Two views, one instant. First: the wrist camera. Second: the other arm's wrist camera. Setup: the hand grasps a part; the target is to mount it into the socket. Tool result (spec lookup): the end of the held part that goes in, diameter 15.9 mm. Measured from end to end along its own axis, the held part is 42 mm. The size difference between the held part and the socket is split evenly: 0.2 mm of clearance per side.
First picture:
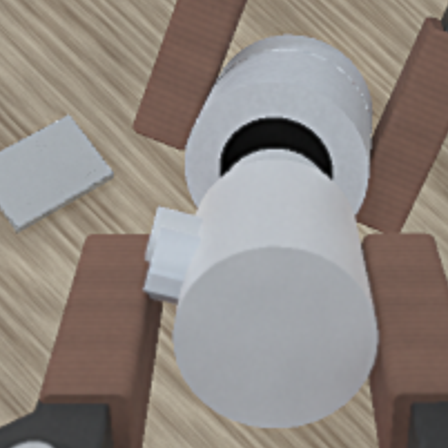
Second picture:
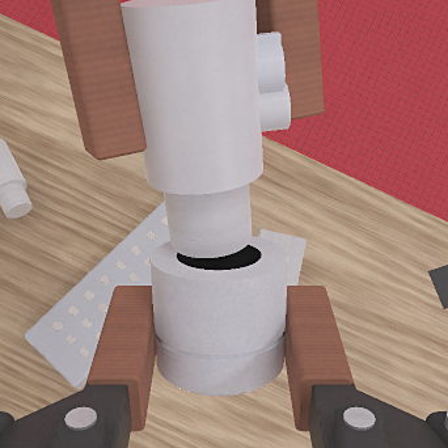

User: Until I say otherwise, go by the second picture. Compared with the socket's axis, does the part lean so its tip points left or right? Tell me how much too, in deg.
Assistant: 4° right

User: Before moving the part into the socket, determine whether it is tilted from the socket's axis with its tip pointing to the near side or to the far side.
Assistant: Far side

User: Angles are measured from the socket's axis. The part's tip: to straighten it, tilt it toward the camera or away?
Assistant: Toward, by 7°.

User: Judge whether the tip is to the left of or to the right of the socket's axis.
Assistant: Left

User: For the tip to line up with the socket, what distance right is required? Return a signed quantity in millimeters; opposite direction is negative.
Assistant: 1.4

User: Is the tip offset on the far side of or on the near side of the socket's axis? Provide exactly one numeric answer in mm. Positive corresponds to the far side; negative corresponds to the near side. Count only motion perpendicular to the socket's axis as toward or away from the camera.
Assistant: 3.7

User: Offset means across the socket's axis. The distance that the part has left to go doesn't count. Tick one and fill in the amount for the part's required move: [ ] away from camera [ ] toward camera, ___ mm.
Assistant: Toward camera, 3.7 mm

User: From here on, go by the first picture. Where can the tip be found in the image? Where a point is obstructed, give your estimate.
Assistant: x=274, y=201

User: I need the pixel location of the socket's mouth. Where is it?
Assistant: x=275, y=171

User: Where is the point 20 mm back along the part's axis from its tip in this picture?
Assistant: x=275, y=257

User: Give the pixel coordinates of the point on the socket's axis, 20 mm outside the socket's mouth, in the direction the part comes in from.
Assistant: x=258, y=234

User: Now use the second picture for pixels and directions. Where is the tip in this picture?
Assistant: x=211, y=240

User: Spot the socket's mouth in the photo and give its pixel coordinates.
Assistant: x=219, y=254

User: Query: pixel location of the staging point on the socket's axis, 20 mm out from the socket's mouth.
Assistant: x=217, y=147

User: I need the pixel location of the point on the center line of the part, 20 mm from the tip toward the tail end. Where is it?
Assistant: x=201, y=137

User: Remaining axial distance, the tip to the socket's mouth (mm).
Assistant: 1.6 mm

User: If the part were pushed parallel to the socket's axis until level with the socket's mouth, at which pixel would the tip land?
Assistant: x=211, y=248

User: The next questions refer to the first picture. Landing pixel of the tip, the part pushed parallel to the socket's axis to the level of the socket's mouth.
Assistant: x=276, y=196
